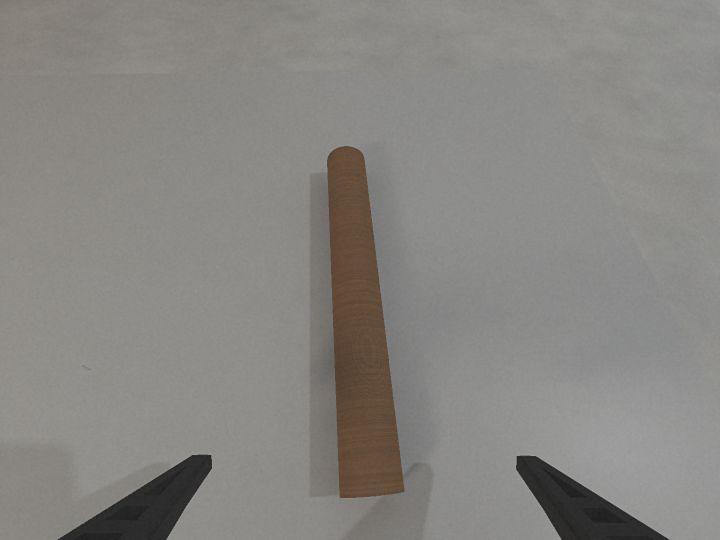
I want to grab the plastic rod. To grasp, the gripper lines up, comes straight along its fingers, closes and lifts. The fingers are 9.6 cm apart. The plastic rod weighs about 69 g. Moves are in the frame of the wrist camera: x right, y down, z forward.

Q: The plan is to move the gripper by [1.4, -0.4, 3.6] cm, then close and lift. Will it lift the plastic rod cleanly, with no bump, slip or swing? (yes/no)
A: yes

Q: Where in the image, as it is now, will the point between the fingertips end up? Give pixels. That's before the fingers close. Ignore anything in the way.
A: [396, 403]

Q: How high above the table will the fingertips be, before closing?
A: 0.7 cm

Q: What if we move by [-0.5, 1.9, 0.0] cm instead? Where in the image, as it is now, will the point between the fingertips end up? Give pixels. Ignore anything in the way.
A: [347, 522]

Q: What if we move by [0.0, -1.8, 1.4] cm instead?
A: [363, 387]

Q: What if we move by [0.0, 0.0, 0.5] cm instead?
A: [361, 453]

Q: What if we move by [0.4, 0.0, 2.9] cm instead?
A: [372, 420]

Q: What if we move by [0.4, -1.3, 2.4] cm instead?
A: [373, 392]

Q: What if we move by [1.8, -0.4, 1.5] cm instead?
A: [413, 426]
